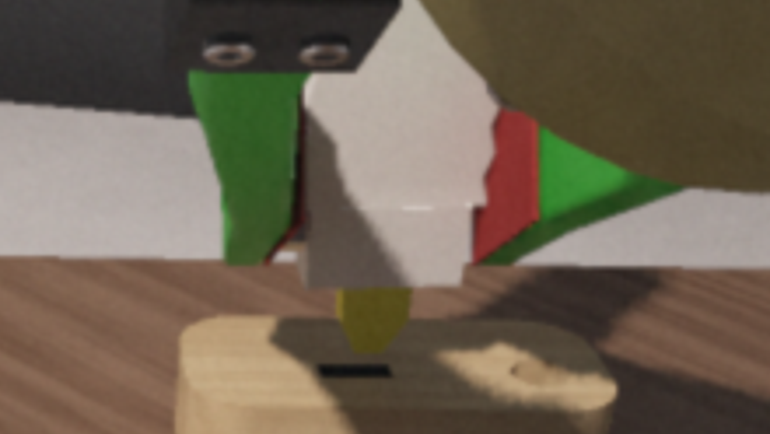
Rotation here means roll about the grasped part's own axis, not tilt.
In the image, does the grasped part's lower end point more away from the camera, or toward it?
Away

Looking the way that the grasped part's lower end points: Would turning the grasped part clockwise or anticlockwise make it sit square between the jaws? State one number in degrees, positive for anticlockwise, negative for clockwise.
0
